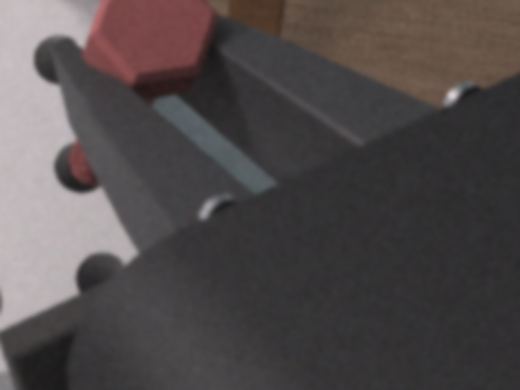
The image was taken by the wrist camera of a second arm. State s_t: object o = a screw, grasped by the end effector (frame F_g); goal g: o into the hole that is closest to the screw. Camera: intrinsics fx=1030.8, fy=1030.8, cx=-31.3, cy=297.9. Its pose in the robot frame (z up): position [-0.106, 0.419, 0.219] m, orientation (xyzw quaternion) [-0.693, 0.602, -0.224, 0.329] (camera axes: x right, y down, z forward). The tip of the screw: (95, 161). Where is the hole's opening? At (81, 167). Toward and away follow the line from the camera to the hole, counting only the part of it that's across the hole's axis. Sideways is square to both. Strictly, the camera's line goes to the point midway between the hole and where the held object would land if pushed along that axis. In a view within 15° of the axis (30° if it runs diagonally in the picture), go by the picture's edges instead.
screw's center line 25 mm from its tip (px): (112, 122)
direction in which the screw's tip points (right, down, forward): [-0.02, 0.19, 0.98]
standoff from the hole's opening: 14 mm
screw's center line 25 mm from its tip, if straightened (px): (112, 122)
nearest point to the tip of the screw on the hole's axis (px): (88, 148)
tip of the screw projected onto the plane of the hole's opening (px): (87, 180)

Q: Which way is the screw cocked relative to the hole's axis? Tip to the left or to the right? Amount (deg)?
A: 0°

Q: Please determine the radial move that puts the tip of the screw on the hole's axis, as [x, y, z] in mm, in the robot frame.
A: [2.4, 1.6, 2.0]

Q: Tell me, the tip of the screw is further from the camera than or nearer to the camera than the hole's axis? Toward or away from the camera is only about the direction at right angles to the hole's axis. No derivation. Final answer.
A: nearer

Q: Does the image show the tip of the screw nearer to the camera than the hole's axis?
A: yes

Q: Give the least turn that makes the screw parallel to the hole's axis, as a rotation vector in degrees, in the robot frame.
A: [0, 0, 0]

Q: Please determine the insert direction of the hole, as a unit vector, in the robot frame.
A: [0.56, 0.19, -0.80]

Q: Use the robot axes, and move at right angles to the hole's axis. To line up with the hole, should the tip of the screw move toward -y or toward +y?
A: +y

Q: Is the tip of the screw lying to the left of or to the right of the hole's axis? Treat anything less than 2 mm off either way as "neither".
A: right

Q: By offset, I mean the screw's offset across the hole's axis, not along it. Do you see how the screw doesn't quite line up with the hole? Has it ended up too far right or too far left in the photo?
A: It's ended up too far right.
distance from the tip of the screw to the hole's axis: 4 mm
